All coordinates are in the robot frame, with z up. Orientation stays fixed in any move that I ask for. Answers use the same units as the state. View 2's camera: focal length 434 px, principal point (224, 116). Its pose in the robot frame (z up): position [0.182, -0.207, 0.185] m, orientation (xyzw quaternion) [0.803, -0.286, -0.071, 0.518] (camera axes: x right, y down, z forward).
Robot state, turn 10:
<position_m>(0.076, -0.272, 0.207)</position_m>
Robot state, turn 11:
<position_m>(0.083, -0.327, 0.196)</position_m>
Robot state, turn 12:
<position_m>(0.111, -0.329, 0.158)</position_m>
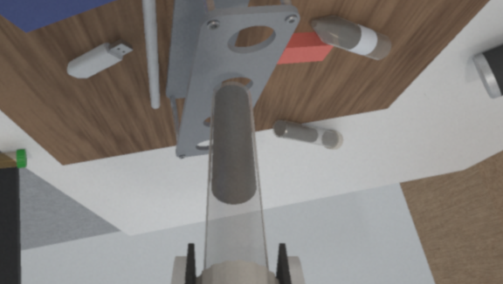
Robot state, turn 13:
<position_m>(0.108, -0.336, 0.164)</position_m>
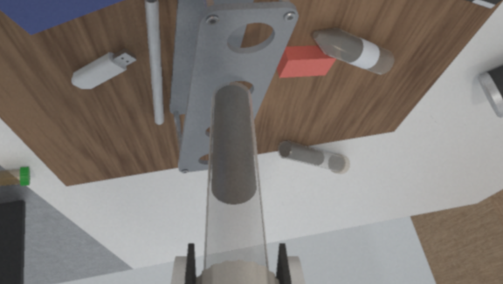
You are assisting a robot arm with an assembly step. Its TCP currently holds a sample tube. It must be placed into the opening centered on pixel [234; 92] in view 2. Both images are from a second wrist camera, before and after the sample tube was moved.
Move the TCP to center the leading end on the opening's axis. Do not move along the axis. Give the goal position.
(0.098, -0.362, 0.164)
